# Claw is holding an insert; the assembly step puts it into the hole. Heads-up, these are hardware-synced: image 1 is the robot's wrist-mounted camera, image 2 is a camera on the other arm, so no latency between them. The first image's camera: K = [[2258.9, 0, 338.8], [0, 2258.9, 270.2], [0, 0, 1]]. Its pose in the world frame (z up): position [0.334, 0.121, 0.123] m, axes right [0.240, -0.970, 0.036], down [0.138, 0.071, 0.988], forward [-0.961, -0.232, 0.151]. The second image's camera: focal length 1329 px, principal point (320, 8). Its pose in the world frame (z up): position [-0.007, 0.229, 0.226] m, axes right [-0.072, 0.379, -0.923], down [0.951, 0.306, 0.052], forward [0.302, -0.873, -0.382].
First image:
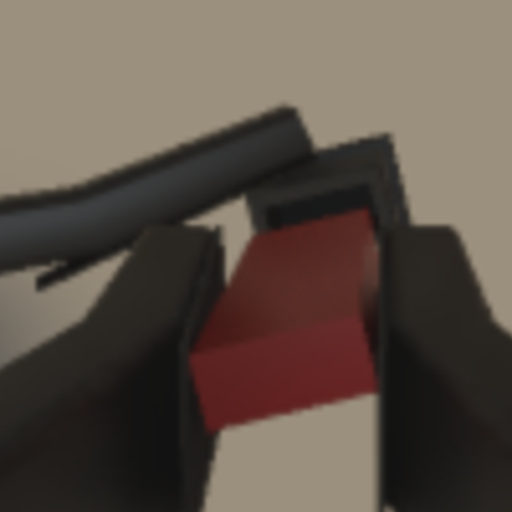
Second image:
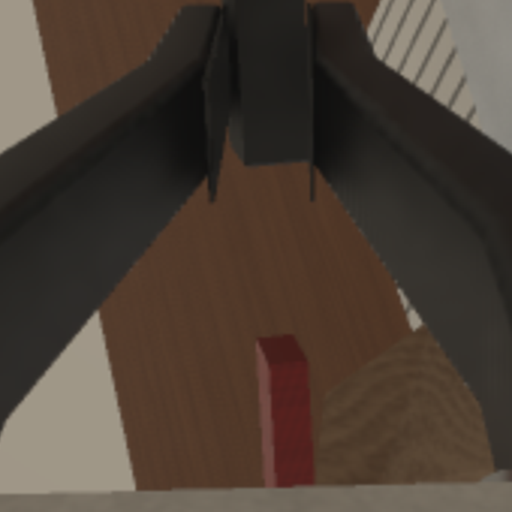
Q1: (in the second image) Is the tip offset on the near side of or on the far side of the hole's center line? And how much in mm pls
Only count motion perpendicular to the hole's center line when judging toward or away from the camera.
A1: 0.1 mm to the far side
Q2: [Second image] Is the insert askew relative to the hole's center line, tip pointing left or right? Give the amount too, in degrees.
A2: 0.0 degrees
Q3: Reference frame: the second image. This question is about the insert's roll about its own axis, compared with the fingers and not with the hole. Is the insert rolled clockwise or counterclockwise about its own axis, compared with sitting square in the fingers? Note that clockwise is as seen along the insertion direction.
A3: counterclockwise
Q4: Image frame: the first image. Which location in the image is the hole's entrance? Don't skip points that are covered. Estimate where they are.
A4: (322, 220)
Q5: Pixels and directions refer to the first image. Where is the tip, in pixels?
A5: (315, 248)
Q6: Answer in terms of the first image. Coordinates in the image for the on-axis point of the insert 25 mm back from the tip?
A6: (308, 278)
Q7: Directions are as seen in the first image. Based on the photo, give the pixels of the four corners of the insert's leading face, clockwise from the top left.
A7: (251, 236), (367, 208), (380, 261), (264, 289)
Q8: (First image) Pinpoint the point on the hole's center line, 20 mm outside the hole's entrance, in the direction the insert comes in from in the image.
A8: (317, 238)
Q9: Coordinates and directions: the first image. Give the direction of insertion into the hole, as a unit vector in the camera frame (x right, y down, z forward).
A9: [0.02, -0.12, 0.99]
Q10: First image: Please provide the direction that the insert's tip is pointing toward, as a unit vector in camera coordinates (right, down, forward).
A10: [0.02, -0.12, 0.99]
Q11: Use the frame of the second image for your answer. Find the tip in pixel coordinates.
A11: (281, 349)
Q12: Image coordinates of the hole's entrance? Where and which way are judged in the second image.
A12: (270, 154)
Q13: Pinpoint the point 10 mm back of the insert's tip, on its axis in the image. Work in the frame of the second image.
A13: (284, 413)
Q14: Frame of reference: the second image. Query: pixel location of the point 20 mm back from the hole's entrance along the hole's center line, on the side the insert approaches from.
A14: (278, 286)
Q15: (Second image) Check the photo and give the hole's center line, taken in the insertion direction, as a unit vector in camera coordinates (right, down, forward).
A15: [-0.05, -1.00, -0.07]
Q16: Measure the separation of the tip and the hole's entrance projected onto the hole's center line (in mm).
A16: 29.6
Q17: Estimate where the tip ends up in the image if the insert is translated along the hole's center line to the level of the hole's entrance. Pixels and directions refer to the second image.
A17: (269, 154)
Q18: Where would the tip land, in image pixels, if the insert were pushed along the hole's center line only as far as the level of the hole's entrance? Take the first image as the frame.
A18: (323, 220)
